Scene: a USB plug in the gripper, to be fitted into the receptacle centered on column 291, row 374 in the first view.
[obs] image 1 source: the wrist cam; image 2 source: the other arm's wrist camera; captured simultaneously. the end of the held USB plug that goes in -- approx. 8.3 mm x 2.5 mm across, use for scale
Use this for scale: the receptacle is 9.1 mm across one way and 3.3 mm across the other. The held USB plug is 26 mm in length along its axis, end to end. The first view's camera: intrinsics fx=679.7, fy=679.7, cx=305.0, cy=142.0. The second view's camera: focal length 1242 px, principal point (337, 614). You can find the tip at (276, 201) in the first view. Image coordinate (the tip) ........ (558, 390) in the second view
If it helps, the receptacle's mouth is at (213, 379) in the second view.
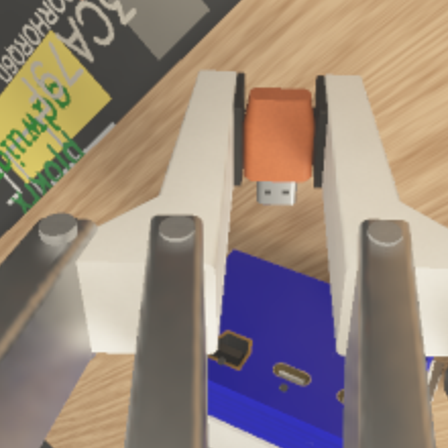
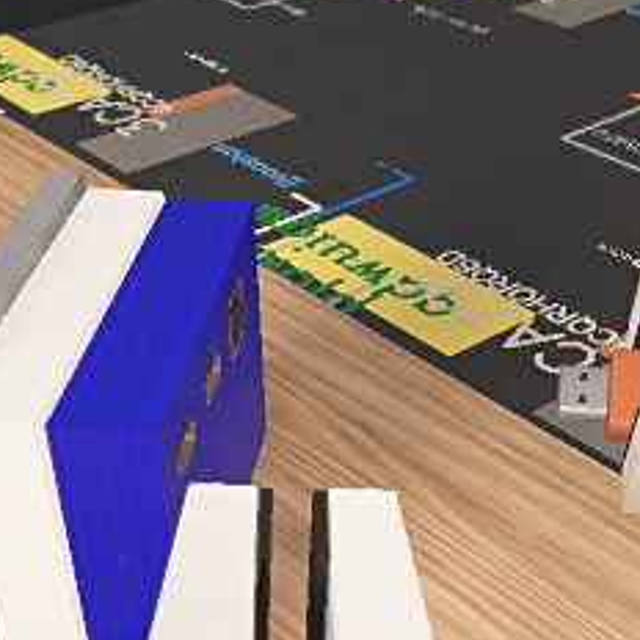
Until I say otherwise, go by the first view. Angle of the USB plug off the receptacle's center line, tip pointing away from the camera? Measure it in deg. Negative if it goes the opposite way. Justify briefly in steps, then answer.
Tip at (276, 201)
20 mm back along its center line: (279, 119)
If it were straight, that would be at (279, 119)
The difference has a component of 0.2 px away from the camera
At about 2.7 px/mm, that's 0.2 / 2.7 = 0.1 mm
Its rear end leans asin(0.1 / 20) = 0° that way
Answer: 0
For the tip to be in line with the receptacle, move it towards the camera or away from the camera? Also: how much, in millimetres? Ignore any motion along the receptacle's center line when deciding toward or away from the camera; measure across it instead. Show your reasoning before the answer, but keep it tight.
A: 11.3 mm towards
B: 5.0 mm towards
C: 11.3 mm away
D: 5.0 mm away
The first view: tip at (276, 201), receptacle at (291, 374)
The second view: tip at (558, 390), receptacle at (213, 379)
Let g be the gap along the axis, d the offset away from the first view's camera, and s the offset to the right in the first view
s ≈ -5.5 mm
In the first view it looks 33.8 mm out along the axis: 0.62 g + 0.79 d + 0.02 s = 33.8
In the second view it looks 48.9 mm out along the axis: 0.98 g + 0.18 d - 0.12 s = 48.9
Solving: g = 48.3 mm, d = 5.0 mm
Answer: B
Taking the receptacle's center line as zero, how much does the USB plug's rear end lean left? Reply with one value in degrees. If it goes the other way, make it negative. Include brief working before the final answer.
Tip at (276, 201)
20 mm back along its center line: (279, 119)
If it were straight, that would be at (279, 119)
The difference has a component of 0.0 px left
At about 5.2 px/mm, that's 0.0 / 5.2 = 0.0 mm
Its rear end leans asin(0.0 / 20) = 0° that way
Answer: 0
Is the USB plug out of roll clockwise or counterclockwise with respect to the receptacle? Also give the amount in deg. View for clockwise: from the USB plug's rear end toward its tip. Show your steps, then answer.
Across its tip, its midline runs from (256, 201) to (295, 201)
Matched to the receptacle, that would run from (258, 195) to (294, 207)
So it's rolled about 26° counterclockwise
Answer: 26° counterclockwise
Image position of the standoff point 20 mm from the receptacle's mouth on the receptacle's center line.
(295, 316)
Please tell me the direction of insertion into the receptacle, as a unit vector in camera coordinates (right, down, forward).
[-0.06, 0.84, 0.55]
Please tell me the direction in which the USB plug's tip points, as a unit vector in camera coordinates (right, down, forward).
[-0.06, 0.84, 0.54]
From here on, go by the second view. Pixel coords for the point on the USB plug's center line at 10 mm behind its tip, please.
(629, 396)
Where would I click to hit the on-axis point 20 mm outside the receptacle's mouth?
(354, 389)
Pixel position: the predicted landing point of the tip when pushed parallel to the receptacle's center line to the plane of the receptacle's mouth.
(224, 367)
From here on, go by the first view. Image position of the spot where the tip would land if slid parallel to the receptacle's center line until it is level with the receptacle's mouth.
(270, 355)
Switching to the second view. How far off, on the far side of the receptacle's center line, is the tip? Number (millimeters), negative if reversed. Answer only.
7.4
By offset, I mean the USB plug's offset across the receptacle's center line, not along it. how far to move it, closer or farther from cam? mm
closer, 7.4 mm
